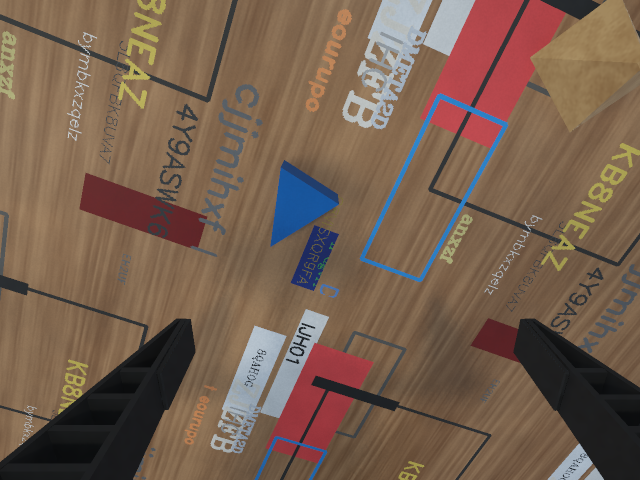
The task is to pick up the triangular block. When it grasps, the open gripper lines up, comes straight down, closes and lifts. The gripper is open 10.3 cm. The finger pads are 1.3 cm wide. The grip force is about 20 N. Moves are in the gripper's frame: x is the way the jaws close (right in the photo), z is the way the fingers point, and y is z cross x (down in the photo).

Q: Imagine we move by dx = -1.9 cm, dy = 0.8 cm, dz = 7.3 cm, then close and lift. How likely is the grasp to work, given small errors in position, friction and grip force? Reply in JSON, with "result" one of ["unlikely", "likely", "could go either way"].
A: {"result": "unlikely"}
